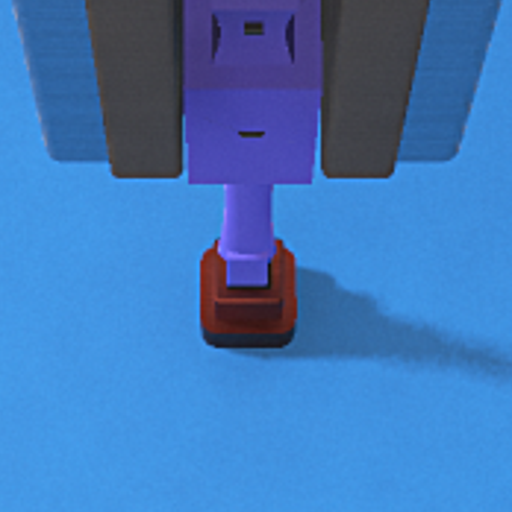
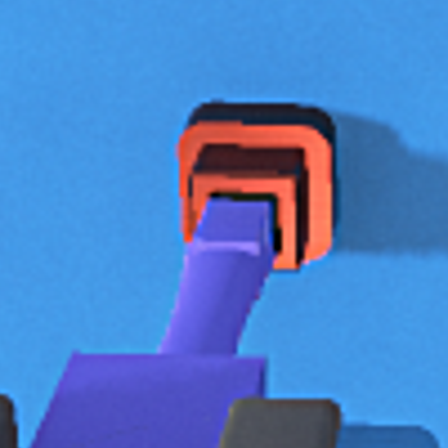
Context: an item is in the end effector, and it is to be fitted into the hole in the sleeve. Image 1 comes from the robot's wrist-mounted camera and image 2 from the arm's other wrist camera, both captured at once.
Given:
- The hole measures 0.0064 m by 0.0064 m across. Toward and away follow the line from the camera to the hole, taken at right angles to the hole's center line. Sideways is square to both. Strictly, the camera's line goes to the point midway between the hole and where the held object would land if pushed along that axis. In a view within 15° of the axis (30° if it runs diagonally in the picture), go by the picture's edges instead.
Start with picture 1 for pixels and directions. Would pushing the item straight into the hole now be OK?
Yes. It's lined up and straight, so guide it straight in.
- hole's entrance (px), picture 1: (248, 269)
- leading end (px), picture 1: (246, 267)
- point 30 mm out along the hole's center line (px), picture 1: (251, 164)
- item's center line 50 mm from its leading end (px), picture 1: (251, 73)
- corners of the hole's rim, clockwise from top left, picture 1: (225, 247), (271, 247), (272, 290), (225, 290)
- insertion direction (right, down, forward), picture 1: [0.00, 0.26, 0.97]
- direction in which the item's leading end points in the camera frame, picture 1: [0.00, 0.26, 0.97]
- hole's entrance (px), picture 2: (245, 224)
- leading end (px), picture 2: (240, 228)
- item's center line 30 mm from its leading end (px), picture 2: (186, 385)
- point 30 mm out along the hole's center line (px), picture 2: (191, 379)
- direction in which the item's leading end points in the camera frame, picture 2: [-0.08, -0.44, 0.90]
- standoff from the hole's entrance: 0.7 mm
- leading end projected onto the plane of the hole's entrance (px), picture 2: (241, 225)
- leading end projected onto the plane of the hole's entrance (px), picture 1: (246, 269)
